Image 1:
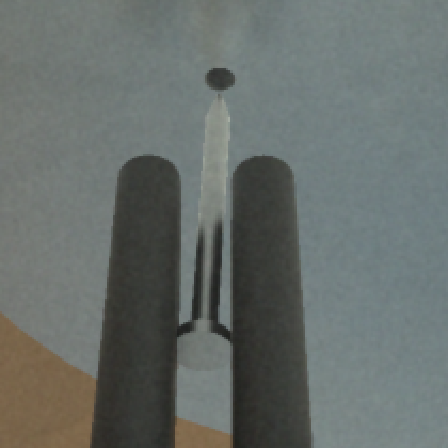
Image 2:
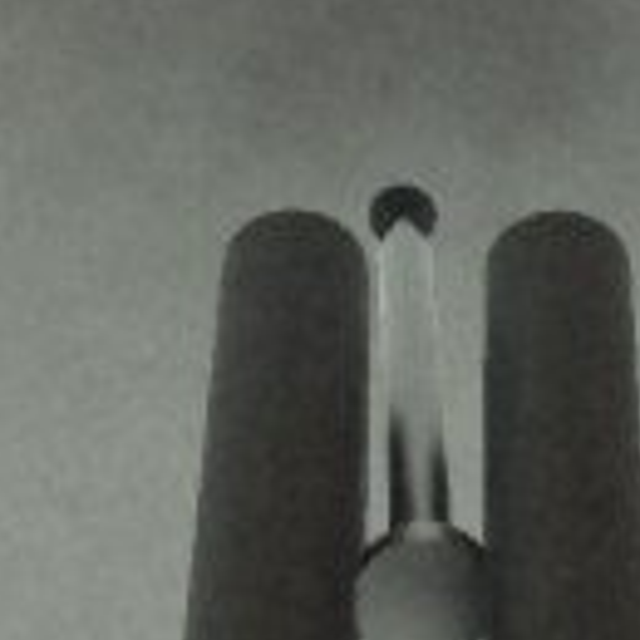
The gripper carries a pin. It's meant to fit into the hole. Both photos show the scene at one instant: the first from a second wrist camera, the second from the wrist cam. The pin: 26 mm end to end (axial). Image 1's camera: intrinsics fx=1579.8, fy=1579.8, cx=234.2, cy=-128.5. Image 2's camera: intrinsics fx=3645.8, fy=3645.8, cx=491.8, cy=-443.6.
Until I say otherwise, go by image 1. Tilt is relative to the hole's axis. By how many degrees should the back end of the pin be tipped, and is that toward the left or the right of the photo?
2.0°, toward the right.
